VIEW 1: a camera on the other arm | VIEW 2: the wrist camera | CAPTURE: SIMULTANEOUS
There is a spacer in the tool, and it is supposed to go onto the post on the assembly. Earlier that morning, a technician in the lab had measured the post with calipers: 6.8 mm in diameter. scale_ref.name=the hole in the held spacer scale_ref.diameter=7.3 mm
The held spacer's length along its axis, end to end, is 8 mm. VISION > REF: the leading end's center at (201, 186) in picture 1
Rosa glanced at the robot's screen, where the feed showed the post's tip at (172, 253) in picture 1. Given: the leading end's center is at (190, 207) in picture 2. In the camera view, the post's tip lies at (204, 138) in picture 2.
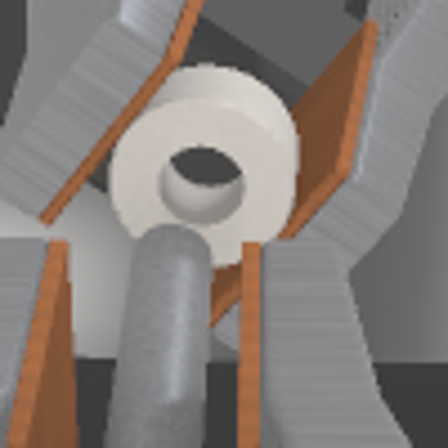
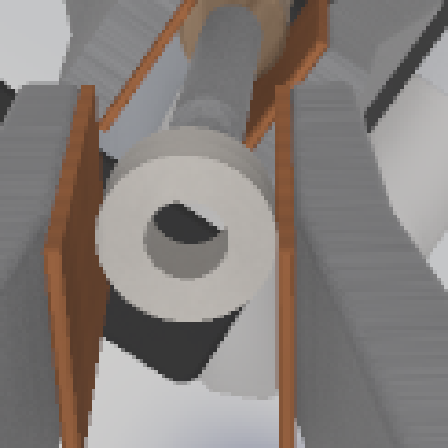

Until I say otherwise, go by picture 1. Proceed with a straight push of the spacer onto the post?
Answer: Not yet. Swing the spacer's tail end 3 degrees to the left, pivoting on its leading end. Move the spacer 1.9 mm to the left and 6.2 mm further from the camera. Then push it straight on.
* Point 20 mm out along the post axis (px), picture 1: (182, 155)
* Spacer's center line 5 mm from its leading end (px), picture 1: (206, 161)
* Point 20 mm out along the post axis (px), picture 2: (184, 217)
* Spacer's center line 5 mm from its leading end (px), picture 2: (187, 228)
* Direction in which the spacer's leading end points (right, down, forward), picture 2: [-0.01, -0.20, 0.98]
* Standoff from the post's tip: 0.5 mm
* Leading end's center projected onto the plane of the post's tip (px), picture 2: (190, 205)
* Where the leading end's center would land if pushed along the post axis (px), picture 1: (201, 189)
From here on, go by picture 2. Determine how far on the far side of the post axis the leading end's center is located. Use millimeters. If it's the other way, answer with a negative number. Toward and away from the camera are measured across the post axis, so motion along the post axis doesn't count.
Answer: 6.5
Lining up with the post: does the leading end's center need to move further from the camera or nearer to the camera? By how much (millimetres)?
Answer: Nearer, 6.5 mm
